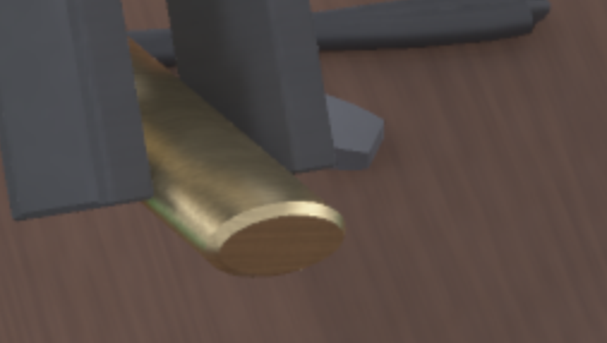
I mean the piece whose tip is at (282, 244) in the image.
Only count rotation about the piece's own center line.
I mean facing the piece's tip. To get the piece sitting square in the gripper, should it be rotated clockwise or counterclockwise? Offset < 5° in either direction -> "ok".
Counterclockwise

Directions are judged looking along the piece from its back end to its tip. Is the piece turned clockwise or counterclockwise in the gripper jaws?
Counterclockwise

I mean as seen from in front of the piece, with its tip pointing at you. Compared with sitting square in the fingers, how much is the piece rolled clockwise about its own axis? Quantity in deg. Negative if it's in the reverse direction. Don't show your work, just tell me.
6.5

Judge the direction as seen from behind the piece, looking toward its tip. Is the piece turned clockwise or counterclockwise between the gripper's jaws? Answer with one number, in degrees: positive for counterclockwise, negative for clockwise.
6.5
